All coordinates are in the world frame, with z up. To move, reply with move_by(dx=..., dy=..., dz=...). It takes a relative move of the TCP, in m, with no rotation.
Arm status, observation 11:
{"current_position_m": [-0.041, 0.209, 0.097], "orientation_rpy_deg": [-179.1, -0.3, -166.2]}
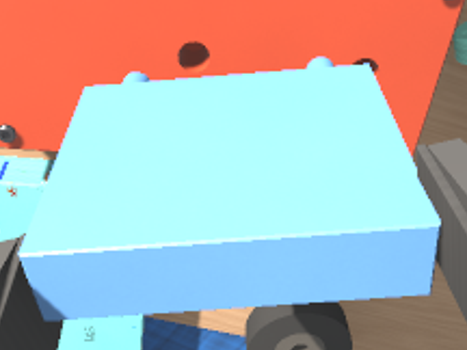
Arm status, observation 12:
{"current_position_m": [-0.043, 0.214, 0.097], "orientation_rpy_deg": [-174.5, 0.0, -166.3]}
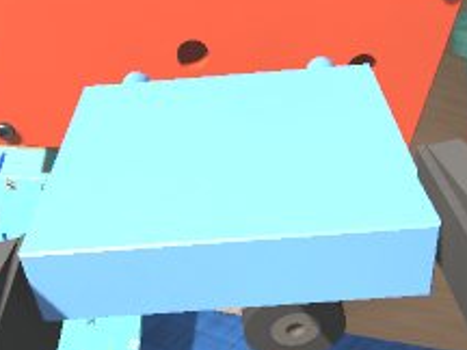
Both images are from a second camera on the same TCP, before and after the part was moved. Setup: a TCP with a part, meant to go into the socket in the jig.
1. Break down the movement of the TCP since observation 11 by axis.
[-0.002, 0.005, 0.000]
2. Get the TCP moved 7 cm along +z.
move_by(dx=0.000, dy=0.000, dz=0.070)
